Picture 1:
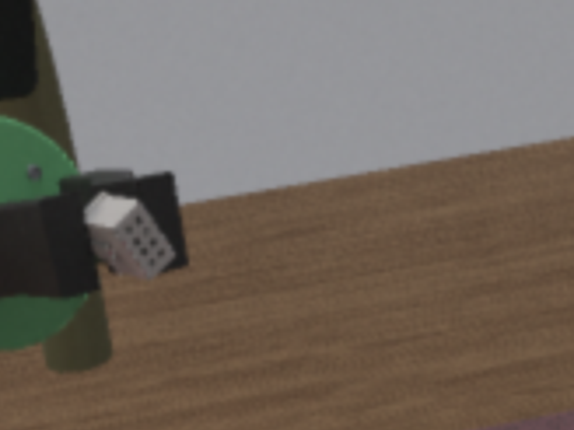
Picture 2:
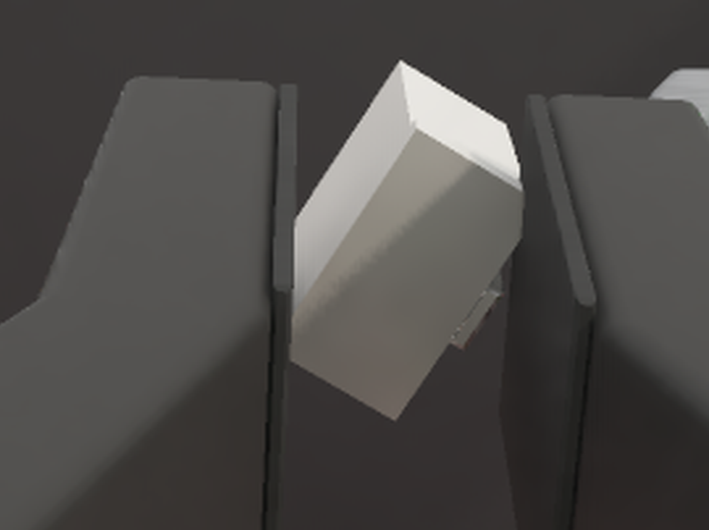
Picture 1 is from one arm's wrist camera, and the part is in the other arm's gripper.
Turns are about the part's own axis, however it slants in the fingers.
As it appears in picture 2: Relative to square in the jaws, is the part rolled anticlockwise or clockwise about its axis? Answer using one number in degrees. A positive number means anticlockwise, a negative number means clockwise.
-29

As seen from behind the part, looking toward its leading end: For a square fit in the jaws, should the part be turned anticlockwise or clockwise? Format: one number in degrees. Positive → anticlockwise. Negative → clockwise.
29

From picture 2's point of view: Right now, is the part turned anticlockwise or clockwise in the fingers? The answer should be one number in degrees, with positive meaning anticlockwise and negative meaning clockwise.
-29
